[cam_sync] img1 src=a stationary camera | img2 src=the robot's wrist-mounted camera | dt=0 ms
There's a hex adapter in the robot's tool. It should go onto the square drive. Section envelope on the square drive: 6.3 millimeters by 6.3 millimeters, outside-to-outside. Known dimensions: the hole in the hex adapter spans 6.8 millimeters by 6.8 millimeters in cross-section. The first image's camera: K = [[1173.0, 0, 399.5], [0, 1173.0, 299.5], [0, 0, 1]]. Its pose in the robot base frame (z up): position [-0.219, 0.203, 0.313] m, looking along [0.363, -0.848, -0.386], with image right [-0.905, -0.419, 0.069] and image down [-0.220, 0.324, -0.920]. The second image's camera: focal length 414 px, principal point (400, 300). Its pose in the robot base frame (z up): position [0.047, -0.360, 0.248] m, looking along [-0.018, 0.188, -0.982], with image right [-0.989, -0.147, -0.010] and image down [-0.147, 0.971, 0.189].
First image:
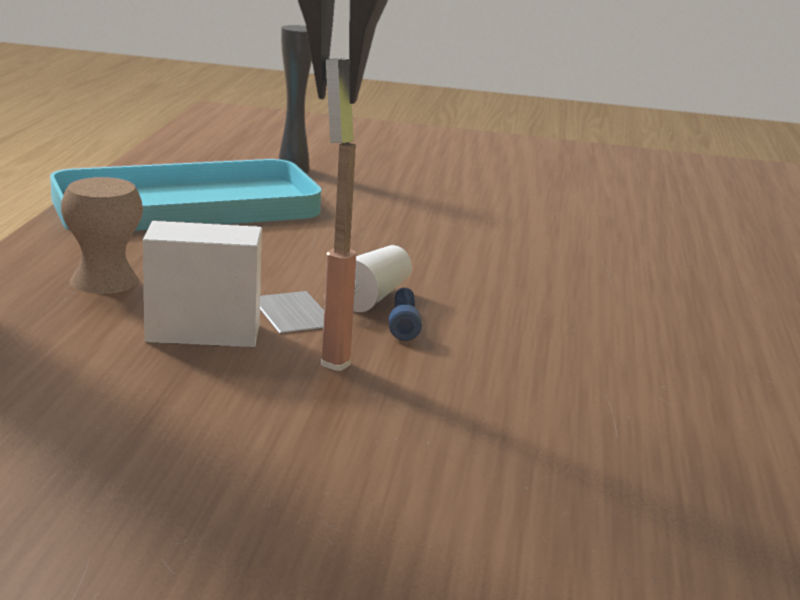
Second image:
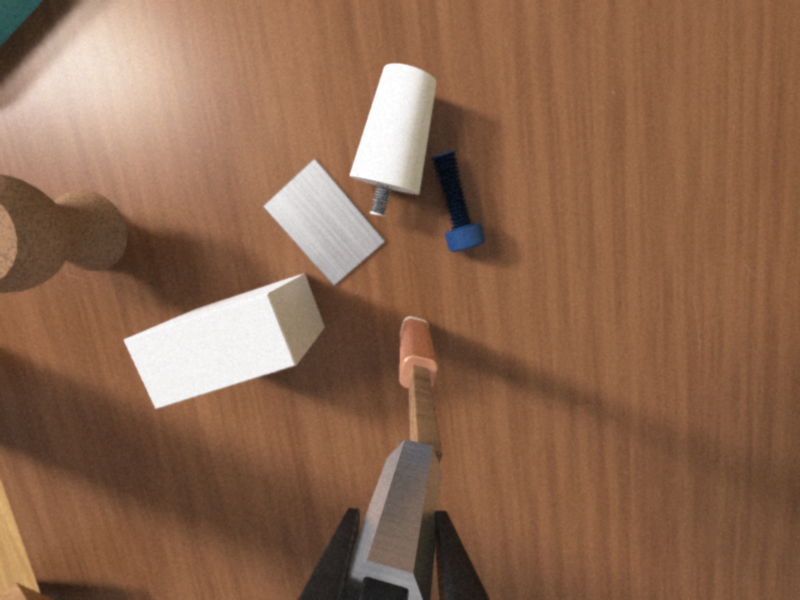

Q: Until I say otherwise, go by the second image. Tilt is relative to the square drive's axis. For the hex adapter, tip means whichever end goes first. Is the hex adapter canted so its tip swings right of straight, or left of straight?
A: Right

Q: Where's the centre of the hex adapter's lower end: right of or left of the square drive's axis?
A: left

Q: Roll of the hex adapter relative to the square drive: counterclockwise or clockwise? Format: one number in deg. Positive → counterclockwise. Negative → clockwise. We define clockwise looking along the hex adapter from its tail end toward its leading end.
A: 4

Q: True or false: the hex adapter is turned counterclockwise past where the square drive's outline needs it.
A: True

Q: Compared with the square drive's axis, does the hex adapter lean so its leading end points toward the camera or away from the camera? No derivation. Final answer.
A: away

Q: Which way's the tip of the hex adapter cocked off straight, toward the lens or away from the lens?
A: Away

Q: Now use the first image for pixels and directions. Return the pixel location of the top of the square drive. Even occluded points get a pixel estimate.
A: (347, 144)

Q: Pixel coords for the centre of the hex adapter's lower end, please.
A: (341, 141)

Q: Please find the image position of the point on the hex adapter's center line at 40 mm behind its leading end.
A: (337, 59)

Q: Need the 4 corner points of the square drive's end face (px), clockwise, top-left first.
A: (338, 144), (345, 141), (356, 144), (349, 146)

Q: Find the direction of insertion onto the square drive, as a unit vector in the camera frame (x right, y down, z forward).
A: [-0.07, 0.92, 0.39]

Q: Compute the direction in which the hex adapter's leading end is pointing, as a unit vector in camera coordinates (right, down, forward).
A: [0.04, 0.96, 0.27]

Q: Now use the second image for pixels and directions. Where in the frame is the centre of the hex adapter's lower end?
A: (414, 464)

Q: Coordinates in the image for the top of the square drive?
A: (426, 461)

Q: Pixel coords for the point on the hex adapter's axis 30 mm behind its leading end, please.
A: (394, 552)

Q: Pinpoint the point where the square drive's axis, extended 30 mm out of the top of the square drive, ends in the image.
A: (436, 562)

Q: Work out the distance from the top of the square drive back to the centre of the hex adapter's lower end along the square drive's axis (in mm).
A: 1 mm

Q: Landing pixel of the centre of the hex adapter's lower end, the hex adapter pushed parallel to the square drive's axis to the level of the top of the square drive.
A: (414, 461)

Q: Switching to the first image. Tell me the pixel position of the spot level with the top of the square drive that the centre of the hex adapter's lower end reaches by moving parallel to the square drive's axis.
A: (341, 143)

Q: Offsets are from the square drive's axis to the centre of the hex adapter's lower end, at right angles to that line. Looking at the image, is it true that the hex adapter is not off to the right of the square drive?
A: Yes
